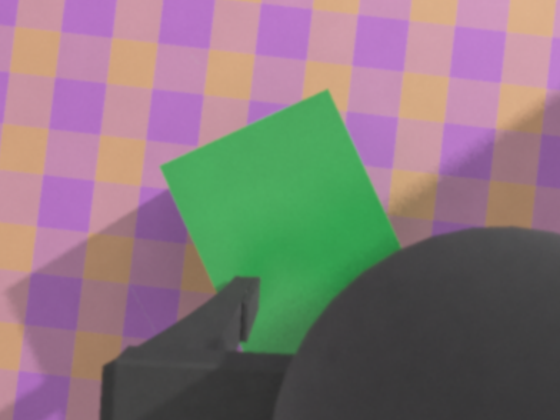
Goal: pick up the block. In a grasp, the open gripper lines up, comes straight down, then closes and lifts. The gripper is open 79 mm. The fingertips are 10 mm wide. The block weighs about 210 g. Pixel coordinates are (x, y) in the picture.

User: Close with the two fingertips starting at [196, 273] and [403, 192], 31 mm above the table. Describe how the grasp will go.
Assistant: It's held firmly, and lifts cleanly.
